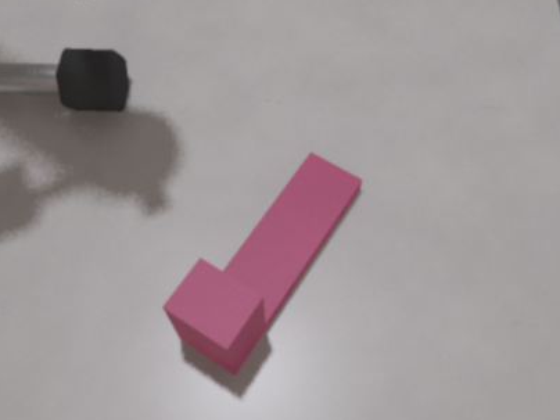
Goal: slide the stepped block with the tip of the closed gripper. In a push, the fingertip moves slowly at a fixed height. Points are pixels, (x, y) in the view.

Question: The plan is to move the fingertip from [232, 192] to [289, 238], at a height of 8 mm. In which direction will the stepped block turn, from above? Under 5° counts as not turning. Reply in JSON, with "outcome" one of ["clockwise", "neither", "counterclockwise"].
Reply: {"outcome": "clockwise"}
